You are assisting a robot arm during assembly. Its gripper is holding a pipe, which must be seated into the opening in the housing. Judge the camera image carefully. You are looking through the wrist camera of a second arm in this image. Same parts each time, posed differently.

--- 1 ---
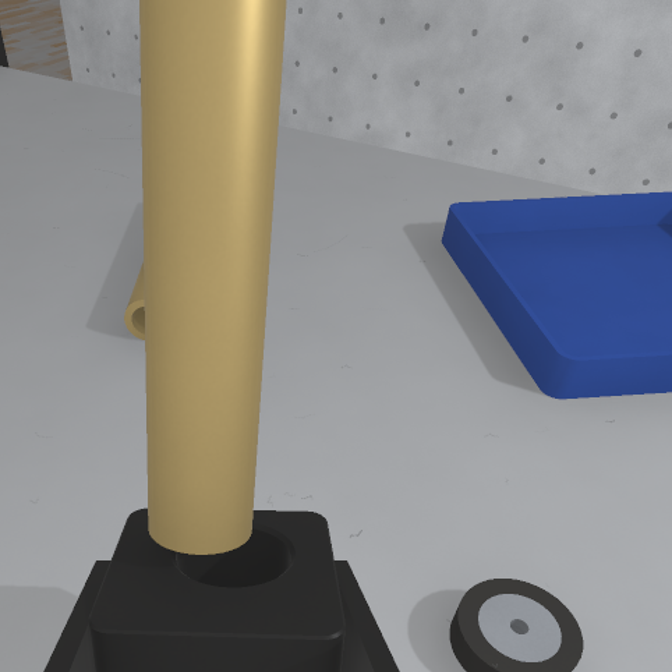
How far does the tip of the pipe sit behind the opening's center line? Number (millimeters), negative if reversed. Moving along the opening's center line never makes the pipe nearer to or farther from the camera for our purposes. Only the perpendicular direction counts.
1
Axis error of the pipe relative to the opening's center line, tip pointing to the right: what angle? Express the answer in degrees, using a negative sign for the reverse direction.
-3
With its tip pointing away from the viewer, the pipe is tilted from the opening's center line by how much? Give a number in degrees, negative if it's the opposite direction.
-1

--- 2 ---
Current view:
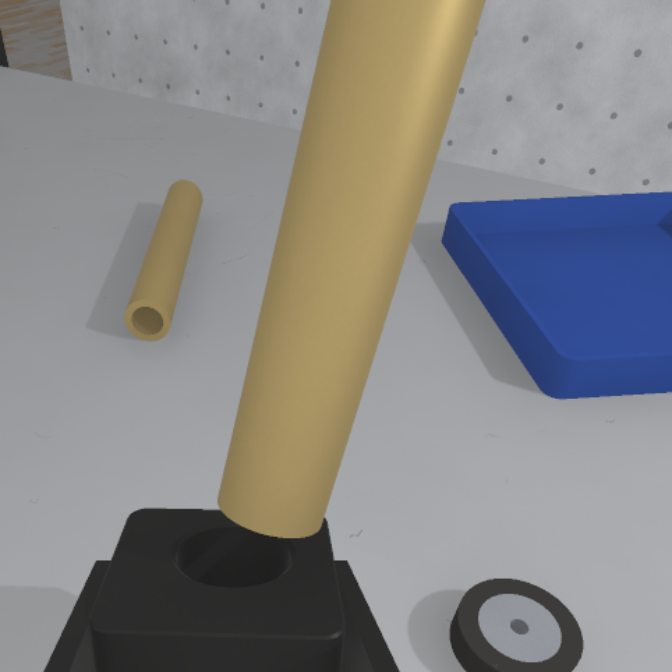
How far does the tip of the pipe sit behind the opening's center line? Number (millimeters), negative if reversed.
-1
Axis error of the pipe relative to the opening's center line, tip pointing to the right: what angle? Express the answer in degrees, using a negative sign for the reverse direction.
-12
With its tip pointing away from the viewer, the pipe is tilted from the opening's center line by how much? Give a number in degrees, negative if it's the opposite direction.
-2

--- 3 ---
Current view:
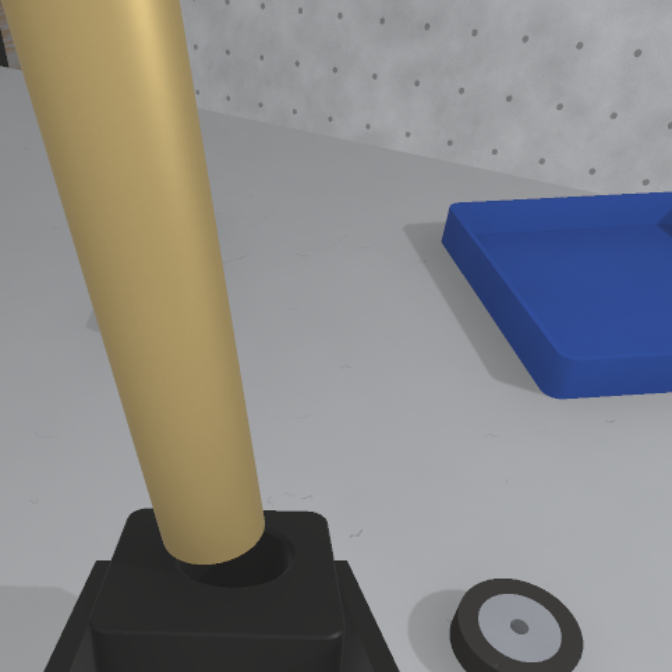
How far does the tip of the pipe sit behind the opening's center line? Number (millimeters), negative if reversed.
0
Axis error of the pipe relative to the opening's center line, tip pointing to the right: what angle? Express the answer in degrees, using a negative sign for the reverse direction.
9
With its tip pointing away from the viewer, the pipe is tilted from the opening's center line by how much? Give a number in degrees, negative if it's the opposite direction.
11

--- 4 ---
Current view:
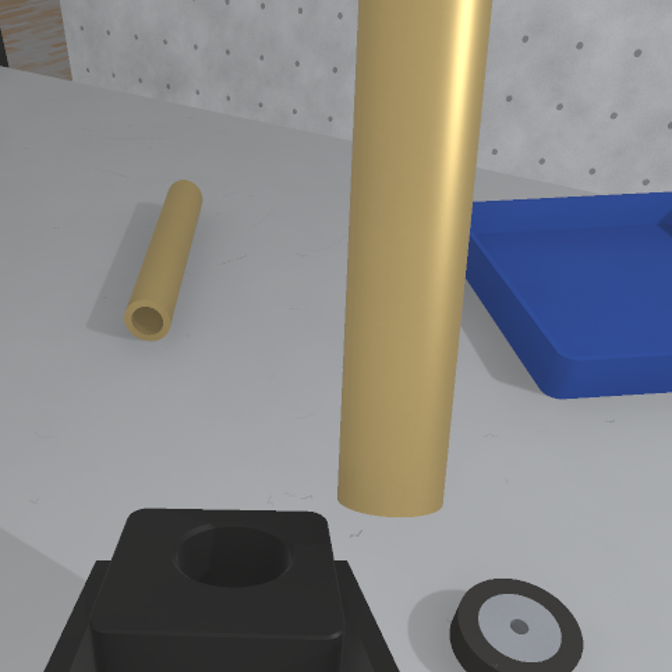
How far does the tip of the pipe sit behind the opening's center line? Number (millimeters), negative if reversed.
9
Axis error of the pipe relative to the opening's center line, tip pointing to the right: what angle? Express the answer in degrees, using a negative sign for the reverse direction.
2
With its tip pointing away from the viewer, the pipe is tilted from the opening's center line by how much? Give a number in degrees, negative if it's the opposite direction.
-9
